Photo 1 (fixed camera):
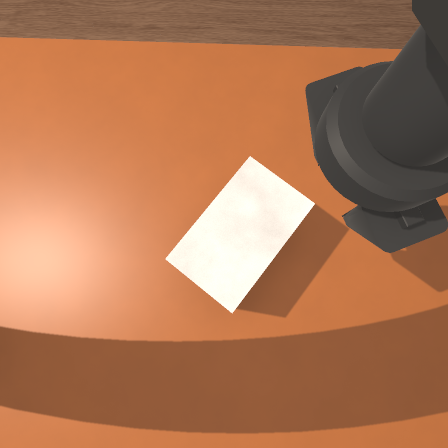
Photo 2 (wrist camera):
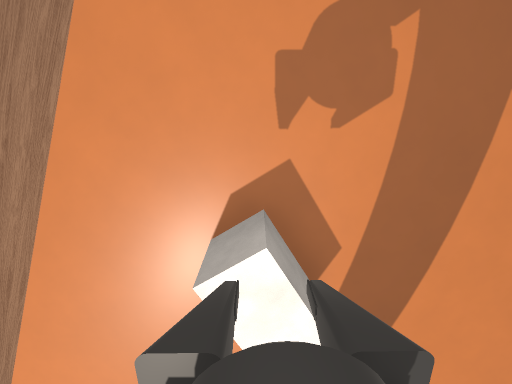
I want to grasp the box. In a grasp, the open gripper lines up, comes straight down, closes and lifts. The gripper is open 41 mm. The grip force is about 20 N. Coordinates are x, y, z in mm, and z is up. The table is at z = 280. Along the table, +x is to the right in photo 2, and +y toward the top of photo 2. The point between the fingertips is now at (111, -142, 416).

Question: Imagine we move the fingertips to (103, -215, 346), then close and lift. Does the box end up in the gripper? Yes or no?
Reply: No

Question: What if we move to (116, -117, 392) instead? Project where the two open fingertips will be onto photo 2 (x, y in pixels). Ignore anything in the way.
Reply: (248, 231) and (310, 230)

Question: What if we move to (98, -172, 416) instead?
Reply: (219, 326) and (283, 325)

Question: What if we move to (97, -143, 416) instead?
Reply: (216, 287) and (283, 287)

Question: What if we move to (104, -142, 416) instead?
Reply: (228, 286) and (296, 285)
